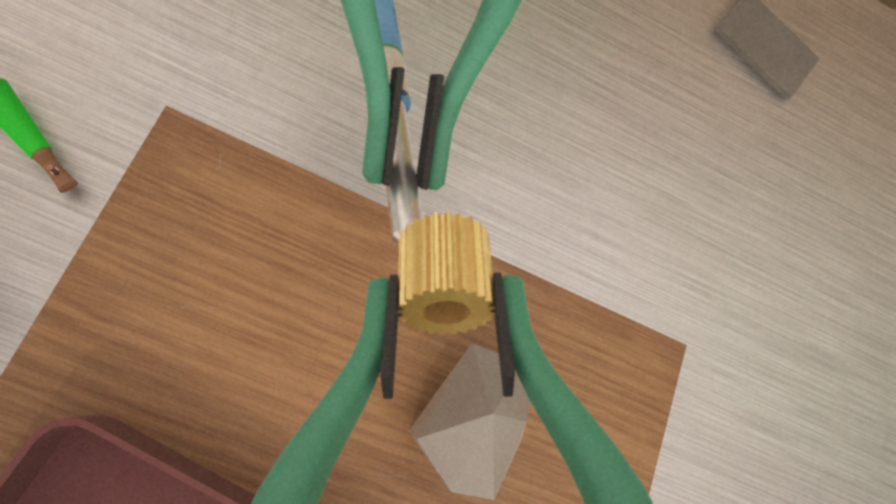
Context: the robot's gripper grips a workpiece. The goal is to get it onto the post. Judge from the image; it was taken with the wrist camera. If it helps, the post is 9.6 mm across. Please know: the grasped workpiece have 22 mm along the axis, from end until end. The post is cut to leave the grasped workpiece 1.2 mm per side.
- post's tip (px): (409, 241)
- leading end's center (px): (444, 239)
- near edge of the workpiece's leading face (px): (441, 214)
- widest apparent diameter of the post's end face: 23 px
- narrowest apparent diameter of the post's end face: 13 px
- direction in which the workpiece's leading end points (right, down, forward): [-0.02, -0.83, 0.55]
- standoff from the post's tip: 5.0 mm
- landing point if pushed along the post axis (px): (441, 224)

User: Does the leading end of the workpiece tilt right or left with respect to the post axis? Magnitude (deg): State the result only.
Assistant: right, 7 deg

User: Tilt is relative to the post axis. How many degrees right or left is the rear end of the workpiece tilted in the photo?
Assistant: 7° left.

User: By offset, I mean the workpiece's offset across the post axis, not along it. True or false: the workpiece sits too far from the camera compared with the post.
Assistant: False

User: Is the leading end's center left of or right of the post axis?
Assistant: right

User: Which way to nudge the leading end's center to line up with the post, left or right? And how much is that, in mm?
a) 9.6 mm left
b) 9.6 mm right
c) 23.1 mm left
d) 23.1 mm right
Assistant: a
